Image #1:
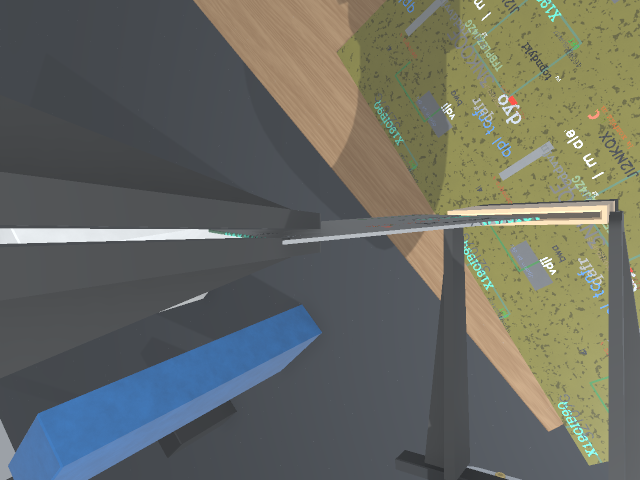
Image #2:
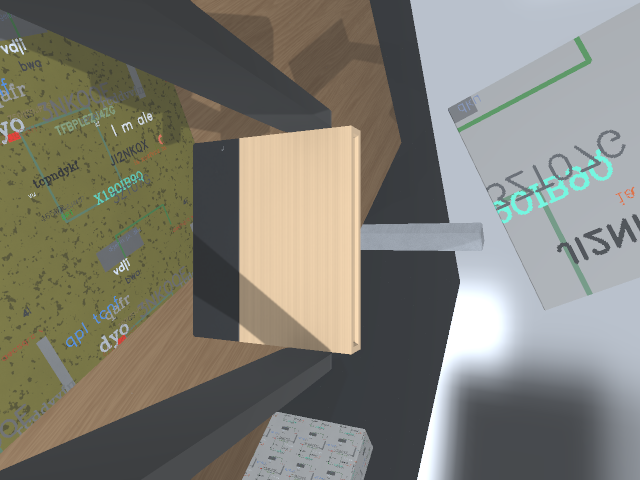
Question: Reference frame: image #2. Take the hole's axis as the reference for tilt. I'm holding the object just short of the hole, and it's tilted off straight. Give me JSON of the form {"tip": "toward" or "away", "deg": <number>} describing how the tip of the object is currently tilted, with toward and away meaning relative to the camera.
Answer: {"tip": "toward", "deg": 2}
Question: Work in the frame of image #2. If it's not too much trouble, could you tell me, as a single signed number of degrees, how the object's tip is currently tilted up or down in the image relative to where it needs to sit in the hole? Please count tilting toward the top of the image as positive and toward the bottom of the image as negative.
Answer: -24°
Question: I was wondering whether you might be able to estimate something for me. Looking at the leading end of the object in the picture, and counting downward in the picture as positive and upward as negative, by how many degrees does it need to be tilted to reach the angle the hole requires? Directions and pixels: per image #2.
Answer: -24°
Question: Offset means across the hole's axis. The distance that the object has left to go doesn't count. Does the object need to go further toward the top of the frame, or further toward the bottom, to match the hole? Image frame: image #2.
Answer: Further toward the bottom
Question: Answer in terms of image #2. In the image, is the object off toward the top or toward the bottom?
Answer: Top
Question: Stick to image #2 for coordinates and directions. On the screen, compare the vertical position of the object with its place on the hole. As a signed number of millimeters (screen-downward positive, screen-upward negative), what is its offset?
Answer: -8 mm
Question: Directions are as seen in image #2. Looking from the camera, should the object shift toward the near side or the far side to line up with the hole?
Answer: Near side
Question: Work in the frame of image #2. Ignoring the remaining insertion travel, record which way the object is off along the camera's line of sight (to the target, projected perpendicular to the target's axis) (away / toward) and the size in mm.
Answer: Away, 3 mm
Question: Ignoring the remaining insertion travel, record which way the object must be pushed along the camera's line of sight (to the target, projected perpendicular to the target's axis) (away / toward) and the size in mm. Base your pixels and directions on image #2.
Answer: Toward, 3 mm
